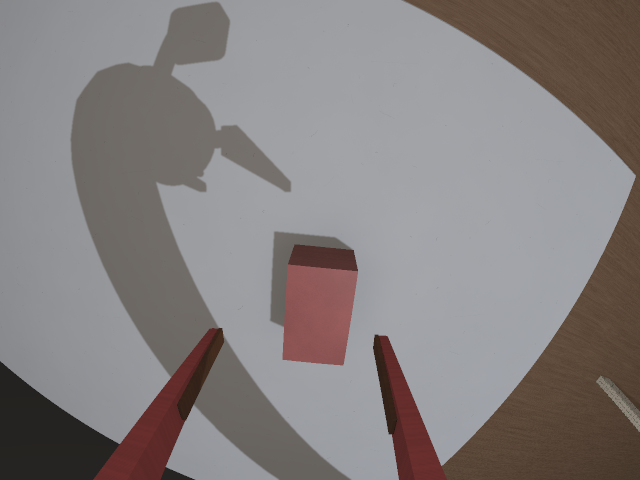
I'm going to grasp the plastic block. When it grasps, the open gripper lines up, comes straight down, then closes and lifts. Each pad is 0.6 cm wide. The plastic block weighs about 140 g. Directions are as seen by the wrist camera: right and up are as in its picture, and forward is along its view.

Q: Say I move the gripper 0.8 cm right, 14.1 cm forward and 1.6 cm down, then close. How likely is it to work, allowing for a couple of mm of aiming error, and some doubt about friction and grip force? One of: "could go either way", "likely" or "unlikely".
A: likely

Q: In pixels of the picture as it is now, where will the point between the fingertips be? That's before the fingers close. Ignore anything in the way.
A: [320, 307]

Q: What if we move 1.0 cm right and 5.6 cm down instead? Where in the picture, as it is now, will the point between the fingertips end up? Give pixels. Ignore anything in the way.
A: [324, 460]
